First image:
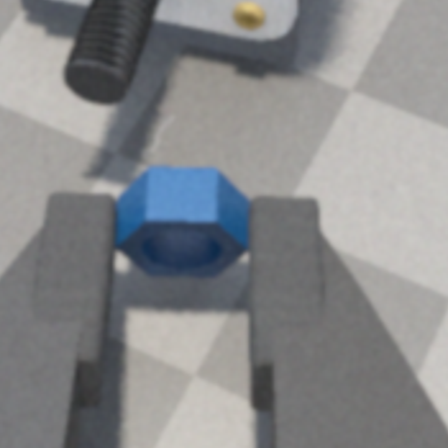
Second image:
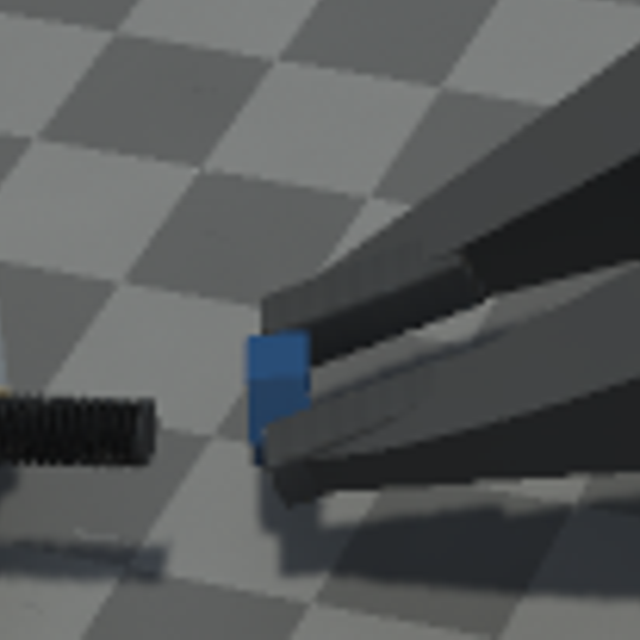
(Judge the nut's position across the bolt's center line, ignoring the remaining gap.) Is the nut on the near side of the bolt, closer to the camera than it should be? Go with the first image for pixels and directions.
No
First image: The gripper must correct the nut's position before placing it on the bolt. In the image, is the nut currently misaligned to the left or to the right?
To the right
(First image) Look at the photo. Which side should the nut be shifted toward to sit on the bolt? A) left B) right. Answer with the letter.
A
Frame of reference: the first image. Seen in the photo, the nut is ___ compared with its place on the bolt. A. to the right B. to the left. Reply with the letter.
A
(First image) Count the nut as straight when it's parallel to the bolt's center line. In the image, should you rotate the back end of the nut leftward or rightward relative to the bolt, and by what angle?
Leftward, 13°
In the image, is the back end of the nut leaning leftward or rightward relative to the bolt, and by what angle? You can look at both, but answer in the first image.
Rightward, 13°
